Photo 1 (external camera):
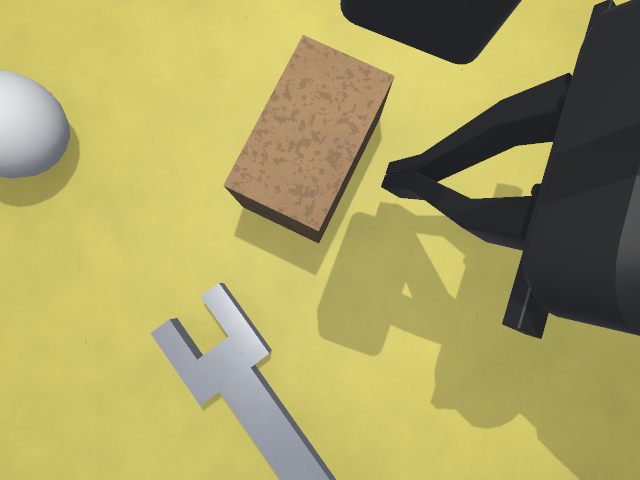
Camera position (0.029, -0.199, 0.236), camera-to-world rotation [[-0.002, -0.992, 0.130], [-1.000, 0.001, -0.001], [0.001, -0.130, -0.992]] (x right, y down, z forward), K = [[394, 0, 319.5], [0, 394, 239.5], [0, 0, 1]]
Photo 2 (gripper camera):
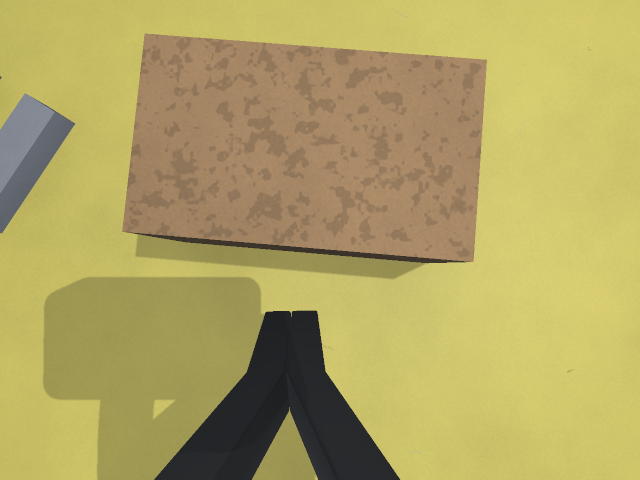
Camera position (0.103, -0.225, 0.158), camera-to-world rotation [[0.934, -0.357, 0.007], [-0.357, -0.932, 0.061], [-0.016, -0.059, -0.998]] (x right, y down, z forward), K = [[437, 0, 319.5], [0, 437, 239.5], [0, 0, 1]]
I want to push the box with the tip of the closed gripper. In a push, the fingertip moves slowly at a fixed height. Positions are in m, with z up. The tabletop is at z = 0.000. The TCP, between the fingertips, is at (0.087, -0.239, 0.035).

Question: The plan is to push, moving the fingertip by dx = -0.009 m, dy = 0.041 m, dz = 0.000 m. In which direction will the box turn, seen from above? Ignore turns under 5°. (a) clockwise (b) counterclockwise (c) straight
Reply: a

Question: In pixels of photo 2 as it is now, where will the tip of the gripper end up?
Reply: (213, 206)

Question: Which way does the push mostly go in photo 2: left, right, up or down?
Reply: up

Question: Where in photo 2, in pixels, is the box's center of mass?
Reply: (309, 167)

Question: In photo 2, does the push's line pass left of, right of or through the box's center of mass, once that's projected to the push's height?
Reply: Left of it
